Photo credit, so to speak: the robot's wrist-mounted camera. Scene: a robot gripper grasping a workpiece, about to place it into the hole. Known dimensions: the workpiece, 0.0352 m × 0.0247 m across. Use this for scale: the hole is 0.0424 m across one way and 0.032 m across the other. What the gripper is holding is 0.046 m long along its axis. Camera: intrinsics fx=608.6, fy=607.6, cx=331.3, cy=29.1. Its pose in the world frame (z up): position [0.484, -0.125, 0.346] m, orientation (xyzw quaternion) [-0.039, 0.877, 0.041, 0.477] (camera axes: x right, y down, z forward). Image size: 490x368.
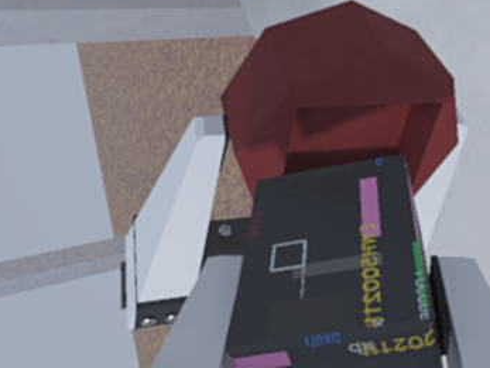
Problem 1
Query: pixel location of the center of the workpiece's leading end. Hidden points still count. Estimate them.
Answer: (341, 204)
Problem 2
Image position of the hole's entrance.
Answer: (360, 150)
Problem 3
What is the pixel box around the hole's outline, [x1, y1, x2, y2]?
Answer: [277, 102, 442, 198]
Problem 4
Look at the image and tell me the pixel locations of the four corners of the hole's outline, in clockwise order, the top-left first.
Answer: (297, 107), (442, 102), (412, 186), (277, 198)
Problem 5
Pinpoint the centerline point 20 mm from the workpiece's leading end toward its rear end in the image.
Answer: (341, 269)
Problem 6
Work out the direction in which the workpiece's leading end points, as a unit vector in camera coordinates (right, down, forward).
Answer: [0.01, -0.44, 0.90]
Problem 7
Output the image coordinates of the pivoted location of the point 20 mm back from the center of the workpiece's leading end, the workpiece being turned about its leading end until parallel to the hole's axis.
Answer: (370, 273)
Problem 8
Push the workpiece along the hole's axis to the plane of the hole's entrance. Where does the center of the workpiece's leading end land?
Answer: (317, 148)
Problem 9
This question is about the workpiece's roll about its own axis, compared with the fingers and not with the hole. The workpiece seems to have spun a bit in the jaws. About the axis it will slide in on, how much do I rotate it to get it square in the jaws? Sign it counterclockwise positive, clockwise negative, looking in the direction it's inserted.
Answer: -13°
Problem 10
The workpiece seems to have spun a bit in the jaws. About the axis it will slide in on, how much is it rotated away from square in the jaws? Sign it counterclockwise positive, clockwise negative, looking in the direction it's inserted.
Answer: 13°
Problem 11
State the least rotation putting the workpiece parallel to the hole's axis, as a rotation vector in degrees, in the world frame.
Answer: [-9, -17, -2]
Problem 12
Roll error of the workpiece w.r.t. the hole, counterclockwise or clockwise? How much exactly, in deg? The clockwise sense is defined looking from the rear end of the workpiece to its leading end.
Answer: 24° counterclockwise
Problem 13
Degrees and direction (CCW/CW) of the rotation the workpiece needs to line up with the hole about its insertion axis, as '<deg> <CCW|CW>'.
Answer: 24 CW
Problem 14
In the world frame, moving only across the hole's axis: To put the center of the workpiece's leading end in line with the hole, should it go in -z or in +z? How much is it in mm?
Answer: 13 mm -z
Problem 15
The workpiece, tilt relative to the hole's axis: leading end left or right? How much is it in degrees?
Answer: 15° right
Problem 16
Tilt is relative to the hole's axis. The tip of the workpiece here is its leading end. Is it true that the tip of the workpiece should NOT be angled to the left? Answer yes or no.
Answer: no
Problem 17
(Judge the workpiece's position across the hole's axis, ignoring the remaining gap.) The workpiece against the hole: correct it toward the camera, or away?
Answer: away
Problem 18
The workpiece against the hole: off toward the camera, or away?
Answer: toward the camera
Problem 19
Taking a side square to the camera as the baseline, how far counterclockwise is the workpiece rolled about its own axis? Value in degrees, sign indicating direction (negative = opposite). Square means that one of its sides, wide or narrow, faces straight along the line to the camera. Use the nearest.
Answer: 13
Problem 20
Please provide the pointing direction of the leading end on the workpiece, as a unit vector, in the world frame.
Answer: [0.79, -0.34, -0.51]
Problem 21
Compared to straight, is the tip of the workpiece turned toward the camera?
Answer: No
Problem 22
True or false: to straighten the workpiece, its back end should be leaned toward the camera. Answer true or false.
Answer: false
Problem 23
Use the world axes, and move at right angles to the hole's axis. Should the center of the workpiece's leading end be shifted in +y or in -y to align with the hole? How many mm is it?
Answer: 2 mm +y
